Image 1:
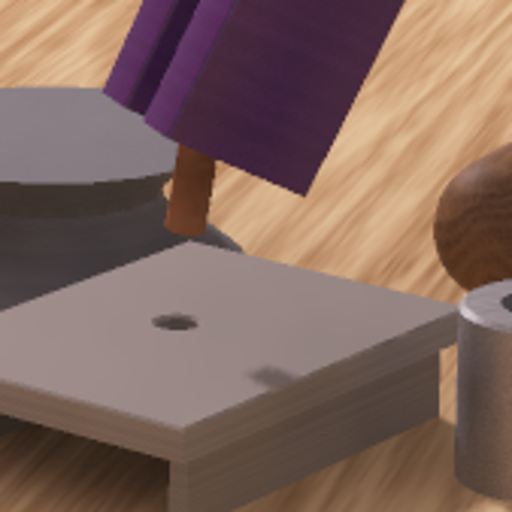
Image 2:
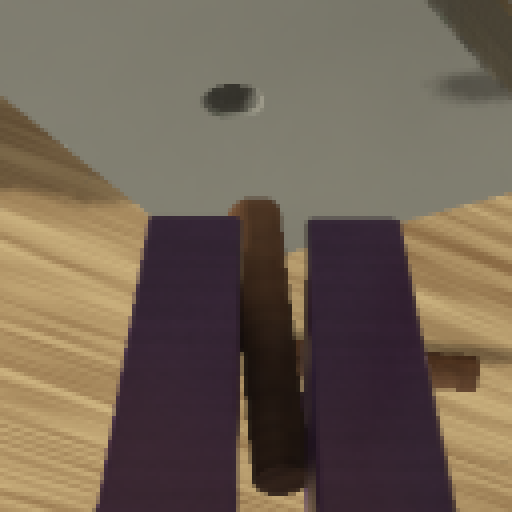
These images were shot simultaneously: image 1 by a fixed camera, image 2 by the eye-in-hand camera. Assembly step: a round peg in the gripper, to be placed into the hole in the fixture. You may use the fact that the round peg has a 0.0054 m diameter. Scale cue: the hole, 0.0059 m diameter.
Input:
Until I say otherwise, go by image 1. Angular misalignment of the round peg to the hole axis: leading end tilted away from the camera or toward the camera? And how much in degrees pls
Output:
away, 2.2°
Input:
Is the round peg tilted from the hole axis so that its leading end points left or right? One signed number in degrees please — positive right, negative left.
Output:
-8.6
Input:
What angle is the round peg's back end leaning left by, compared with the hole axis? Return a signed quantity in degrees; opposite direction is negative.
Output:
-8.6
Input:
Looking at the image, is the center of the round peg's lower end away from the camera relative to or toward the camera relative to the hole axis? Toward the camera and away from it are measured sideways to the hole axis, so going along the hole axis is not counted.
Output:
toward
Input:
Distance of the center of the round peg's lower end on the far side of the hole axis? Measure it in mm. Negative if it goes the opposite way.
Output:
-2.3
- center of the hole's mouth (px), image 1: [176, 322]
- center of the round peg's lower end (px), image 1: [185, 228]
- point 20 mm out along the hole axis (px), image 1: [178, 179]
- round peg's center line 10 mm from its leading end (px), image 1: [197, 158]
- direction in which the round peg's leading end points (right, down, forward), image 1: [-0.17, 0.92, 0.34]
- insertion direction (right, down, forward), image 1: [-0.02, 0.95, 0.31]
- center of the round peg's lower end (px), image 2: [254, 213]
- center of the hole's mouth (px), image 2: [233, 101]
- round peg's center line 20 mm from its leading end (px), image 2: [271, 377]
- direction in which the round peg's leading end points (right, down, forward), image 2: [-0.08, -0.74, 0.67]
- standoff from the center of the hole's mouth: 13.8 mm
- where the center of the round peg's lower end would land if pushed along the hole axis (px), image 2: [255, 101]
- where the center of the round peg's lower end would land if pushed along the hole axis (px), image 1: [184, 327]
